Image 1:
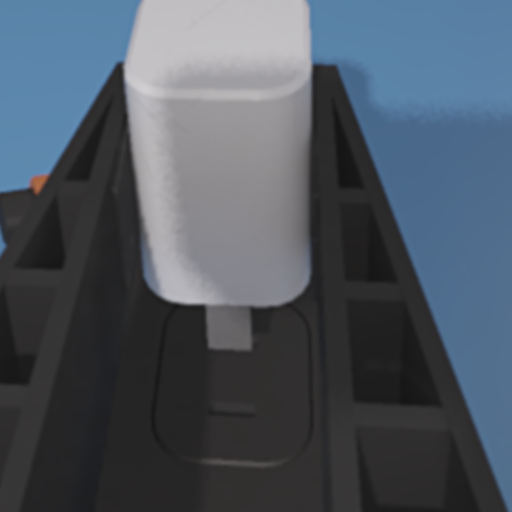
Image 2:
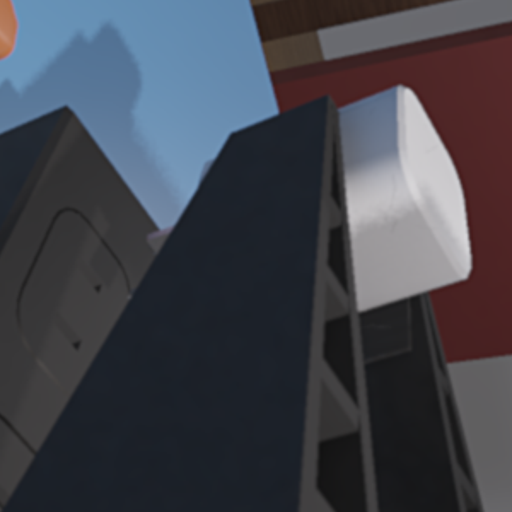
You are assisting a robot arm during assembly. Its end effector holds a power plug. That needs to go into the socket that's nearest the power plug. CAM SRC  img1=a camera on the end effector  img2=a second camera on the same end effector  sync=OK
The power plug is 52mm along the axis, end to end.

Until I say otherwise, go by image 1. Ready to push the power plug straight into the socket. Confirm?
Yes. It's lined up and straight, so push it straight in.
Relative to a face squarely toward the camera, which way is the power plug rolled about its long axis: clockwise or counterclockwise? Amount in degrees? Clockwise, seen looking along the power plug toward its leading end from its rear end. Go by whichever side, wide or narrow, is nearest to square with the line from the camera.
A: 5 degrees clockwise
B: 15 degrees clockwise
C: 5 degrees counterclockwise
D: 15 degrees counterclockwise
A
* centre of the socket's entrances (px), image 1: [233, 373]
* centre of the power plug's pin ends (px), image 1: [232, 311]
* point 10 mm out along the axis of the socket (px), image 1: [231, 329]
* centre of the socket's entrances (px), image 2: [79, 302]
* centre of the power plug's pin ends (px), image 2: [146, 278]
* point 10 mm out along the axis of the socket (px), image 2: [127, 285]
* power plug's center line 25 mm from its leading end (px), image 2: [278, 232]
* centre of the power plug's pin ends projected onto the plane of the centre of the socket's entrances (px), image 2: [80, 301]
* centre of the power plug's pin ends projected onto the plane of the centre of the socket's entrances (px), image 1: [234, 372]
